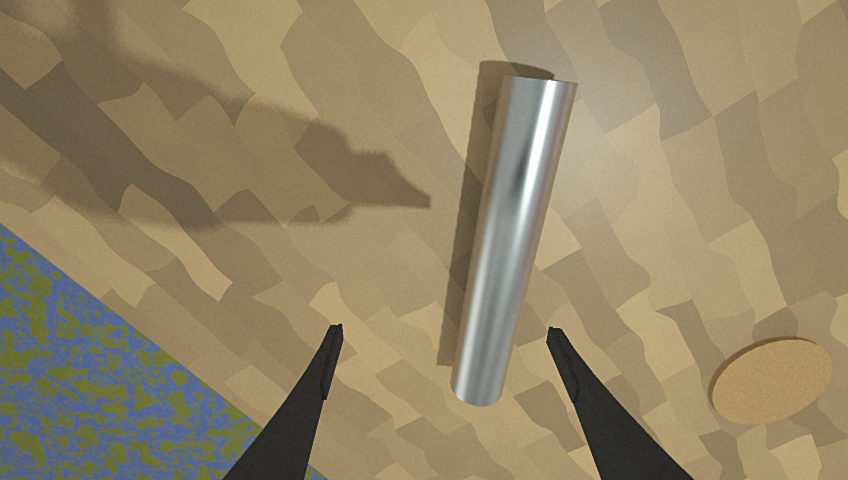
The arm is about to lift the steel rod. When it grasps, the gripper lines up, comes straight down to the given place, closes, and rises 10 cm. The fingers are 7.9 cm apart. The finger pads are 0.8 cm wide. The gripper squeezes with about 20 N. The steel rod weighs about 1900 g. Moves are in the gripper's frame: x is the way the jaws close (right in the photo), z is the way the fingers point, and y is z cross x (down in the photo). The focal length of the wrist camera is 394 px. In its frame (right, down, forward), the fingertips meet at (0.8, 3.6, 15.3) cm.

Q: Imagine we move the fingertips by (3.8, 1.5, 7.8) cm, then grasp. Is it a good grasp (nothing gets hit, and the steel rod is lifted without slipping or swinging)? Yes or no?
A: No
